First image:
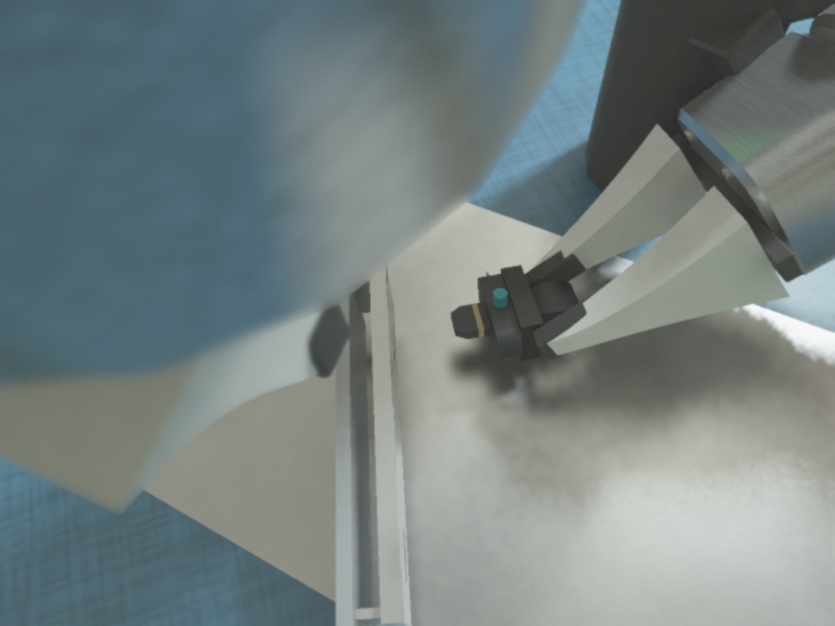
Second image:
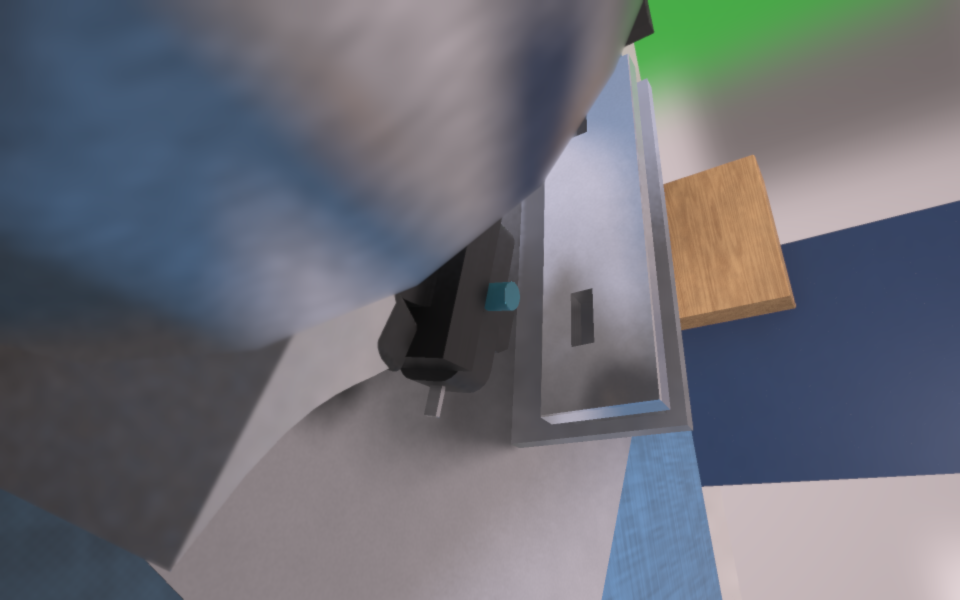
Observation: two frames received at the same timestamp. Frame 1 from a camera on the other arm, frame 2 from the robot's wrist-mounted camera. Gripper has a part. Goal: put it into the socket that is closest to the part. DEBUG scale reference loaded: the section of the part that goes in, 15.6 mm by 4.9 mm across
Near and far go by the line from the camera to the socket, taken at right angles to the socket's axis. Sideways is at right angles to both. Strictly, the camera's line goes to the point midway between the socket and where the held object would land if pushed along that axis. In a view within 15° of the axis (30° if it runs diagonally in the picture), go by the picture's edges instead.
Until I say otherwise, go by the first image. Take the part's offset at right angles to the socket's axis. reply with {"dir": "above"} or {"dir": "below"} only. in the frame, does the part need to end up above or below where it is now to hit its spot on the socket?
{"dir": "below"}
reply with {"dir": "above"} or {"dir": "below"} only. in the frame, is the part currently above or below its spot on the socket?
{"dir": "above"}
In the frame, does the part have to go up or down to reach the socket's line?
It has to go down in the frame.
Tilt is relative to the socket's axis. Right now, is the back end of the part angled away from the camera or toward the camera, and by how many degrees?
Away from the camera, 3 degrees
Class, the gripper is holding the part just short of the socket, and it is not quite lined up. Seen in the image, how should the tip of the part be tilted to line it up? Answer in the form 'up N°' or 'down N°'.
up 5°
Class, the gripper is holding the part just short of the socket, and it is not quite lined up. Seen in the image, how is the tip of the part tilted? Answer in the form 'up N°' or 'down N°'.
down 5°
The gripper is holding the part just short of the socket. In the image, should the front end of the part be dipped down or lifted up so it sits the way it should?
up
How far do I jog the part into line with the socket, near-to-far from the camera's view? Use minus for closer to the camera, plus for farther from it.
-14.5 mm
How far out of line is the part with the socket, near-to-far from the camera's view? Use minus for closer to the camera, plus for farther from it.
+14.5 mm
